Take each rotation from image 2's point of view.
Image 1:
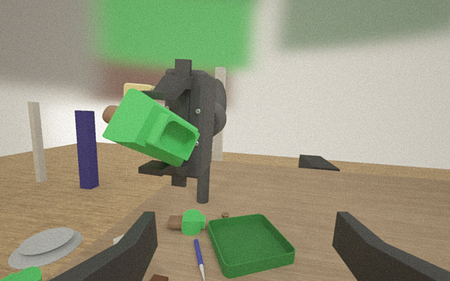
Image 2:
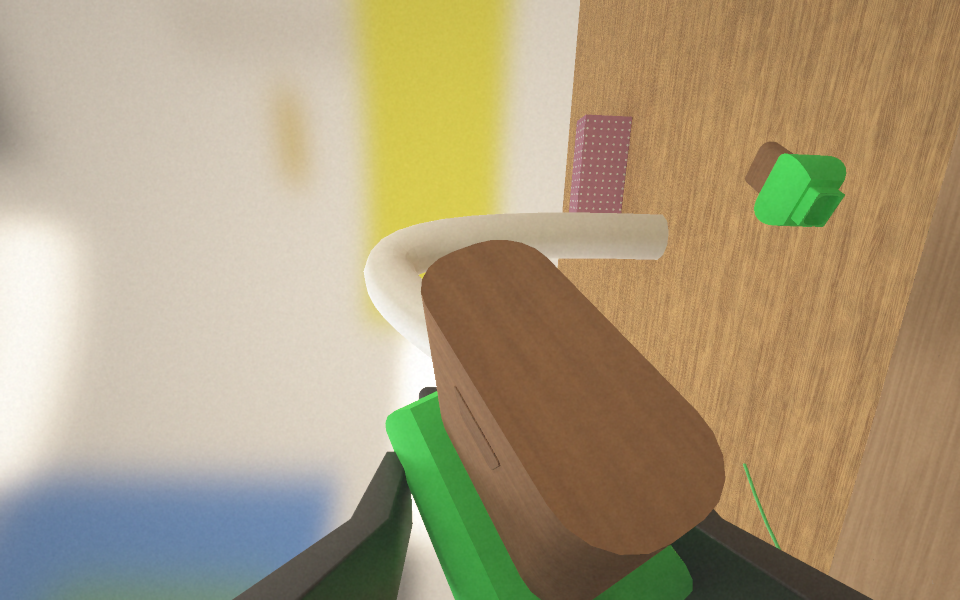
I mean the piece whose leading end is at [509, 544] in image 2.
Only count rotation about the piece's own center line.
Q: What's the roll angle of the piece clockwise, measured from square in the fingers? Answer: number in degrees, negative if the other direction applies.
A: -28
